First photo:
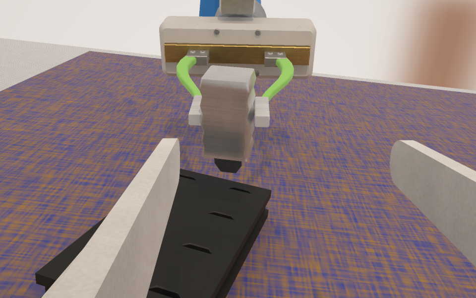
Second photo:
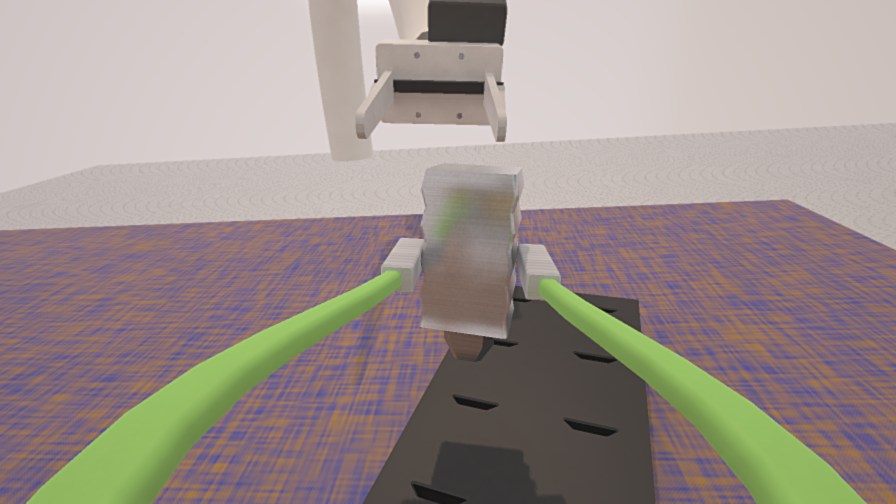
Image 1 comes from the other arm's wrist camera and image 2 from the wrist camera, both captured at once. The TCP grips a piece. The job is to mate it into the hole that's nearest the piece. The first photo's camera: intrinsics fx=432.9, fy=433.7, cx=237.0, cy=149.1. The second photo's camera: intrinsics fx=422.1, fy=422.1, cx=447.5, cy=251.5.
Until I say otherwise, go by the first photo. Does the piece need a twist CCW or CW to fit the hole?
It needs a 7° twist CW.

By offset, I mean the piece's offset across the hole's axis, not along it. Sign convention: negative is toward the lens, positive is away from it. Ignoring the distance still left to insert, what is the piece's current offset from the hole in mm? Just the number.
7.5

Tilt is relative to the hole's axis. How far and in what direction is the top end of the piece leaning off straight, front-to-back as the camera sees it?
8° toward the camera

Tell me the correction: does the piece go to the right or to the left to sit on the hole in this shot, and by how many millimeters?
To the left, 1.4 millimeters

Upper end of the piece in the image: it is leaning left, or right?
left

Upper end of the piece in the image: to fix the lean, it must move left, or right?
right

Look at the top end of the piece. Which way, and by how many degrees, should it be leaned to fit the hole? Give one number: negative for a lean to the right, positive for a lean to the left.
-5°
